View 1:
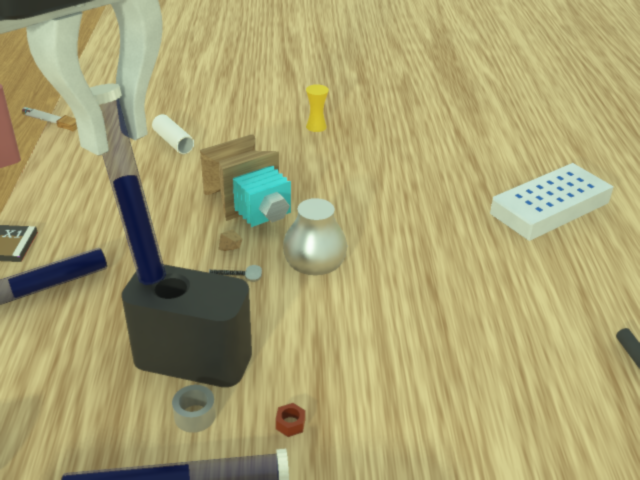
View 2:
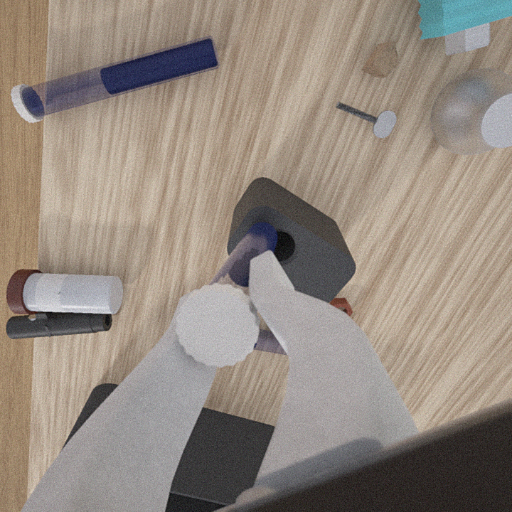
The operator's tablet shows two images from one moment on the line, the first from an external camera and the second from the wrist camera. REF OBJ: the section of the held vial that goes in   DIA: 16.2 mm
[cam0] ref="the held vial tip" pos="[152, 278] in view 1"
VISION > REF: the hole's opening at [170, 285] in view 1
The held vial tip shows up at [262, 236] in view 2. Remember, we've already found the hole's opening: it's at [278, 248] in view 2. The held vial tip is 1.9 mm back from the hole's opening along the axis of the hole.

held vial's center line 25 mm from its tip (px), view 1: [142, 241]
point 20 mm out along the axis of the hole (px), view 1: [167, 259]
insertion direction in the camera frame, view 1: [-0.02, 0.79, 0.61]
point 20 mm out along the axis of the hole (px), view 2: [280, 265]
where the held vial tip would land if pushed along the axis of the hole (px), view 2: [262, 235]
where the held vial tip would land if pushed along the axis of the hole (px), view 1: [153, 280]
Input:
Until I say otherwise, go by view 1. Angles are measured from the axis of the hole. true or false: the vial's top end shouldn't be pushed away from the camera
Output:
true
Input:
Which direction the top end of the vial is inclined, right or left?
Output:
It is inclined to the left.
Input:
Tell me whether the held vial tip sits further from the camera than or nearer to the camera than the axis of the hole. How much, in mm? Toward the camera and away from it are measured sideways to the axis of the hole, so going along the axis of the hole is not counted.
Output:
6.8 mm further
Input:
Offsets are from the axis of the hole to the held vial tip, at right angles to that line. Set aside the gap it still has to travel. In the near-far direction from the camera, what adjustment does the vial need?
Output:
Move it nearer the camera.
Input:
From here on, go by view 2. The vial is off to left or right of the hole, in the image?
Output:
Left
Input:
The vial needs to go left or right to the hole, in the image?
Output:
Right
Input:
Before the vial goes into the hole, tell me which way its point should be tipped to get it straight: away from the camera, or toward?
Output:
Toward
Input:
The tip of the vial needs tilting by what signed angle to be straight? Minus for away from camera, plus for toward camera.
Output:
+13°
